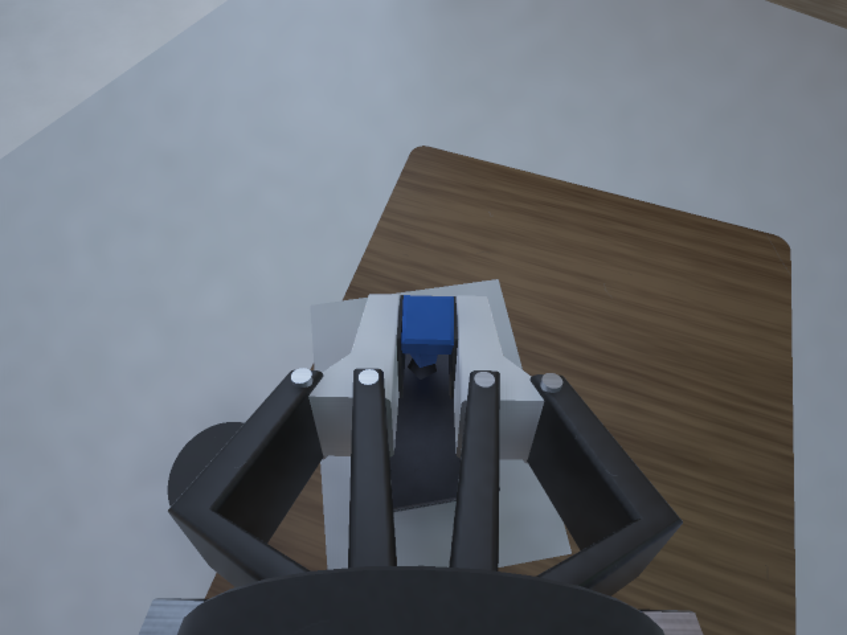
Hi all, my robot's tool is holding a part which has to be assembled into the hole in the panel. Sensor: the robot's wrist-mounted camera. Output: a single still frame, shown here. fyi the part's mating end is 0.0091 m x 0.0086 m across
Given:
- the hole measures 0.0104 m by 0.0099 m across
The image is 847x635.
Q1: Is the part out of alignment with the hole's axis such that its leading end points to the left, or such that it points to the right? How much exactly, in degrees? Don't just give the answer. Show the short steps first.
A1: Leading end at (424, 355)
30 mm back along its center line: (427, 325)
If it were straight, that would be at (425, 316)
The difference has a component of 2.1 px to the right
At about 3.68 px/mm, that's 2.1 / 3.68 = 0.6 mm
Its tail end leans asin(0.6 / 30) = 1° that way, so its leading end points to the left
Answer: 1° left
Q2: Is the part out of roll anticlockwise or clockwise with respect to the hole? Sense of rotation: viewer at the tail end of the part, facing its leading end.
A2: clockwise
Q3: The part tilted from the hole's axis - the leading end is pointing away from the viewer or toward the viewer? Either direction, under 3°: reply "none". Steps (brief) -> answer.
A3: Leading end at (424, 355)
30 mm back along its center line: (427, 325)
If it were straight, that would be at (425, 316)
The difference has a component of 9.2 px toward the viewer
At about 3.34 px/mm, that's 9.2 / 3.34 = 2.8 mm
Its tail end leans asin(2.8 / 30) = 5° that way, so its leading end points away from the viewer
Answer: away
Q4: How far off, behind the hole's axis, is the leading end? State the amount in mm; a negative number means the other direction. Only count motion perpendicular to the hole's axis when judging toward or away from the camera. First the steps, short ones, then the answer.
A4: Leading end at (424, 355), hole at (422, 364)
Gap along the axis ≈ 7.3 mm
Pushed straight in, it lands at (424, 362)
Its miss has a component of 2.3 px away from the viewer
Scale that way ≈ 2.73 px/mm
Offset = 2.3 / 2.73 = 0.8 mm
Answer: 0.8
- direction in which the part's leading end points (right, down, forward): [-0.03, 0.34, 0.94]
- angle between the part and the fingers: 61°
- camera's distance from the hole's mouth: 15.9 cm
